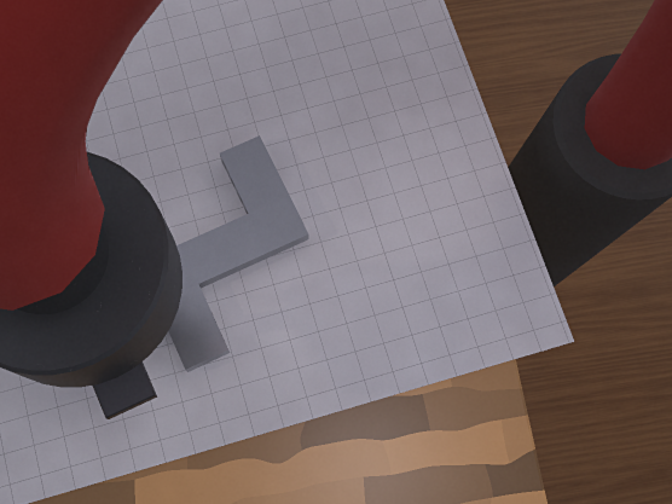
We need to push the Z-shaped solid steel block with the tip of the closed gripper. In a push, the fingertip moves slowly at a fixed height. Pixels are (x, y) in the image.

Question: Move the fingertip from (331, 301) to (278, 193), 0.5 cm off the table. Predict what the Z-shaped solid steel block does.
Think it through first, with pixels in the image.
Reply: In the image, it goes mostly up.
The center of mass is at (224, 250).
The push's line passes right of the center of mass.
Pushing up, right of the center of mass, turns it counterclockwise.
Answer: It slides, and turns counterclockwise by about 25° (seen from above).
